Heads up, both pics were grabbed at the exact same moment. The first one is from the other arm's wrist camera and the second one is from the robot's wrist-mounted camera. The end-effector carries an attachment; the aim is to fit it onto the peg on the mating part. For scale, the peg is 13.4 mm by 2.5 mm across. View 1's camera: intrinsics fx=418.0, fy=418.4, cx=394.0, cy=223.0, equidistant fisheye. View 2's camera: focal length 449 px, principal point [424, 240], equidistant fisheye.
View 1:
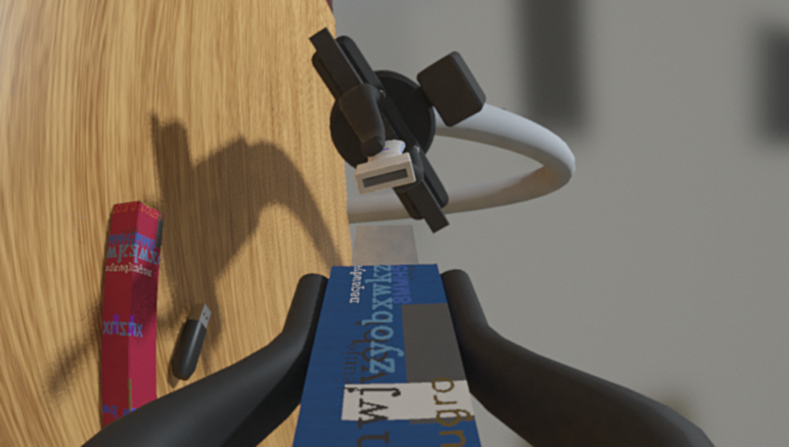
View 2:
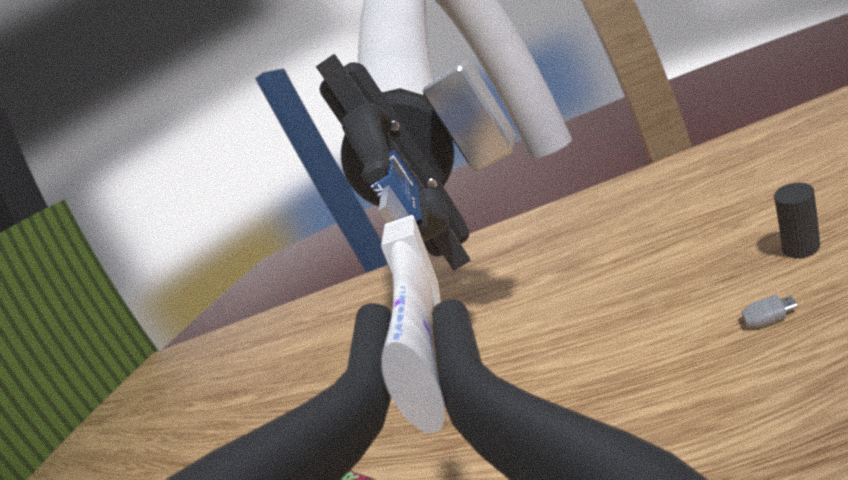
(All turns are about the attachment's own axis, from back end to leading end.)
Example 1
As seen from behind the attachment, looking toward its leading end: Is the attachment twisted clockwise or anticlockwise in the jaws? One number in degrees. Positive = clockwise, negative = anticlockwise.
-17
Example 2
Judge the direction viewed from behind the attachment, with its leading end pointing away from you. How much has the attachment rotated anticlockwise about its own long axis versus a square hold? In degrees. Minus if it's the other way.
+17
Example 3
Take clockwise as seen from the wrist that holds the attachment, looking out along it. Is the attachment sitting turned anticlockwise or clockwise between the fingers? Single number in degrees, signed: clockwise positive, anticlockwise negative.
-17
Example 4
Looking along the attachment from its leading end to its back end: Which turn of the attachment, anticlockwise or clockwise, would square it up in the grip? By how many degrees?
anticlockwise, 17 degrees
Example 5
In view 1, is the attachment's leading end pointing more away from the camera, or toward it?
toward
